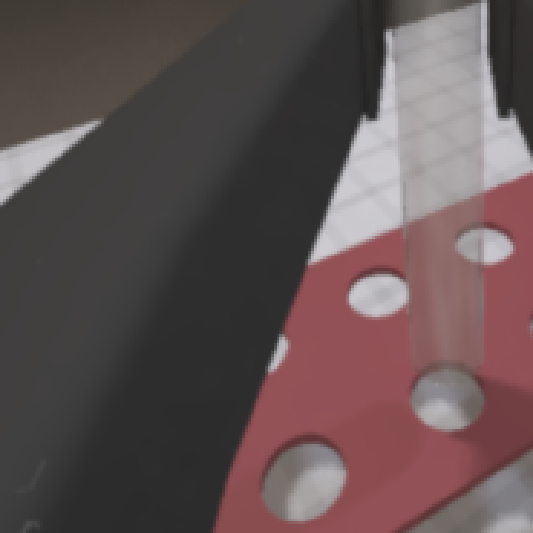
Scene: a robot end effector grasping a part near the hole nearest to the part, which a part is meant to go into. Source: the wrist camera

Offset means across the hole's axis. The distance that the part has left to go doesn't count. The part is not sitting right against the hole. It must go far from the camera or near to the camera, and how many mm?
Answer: Far from the camera, by 1 mm.
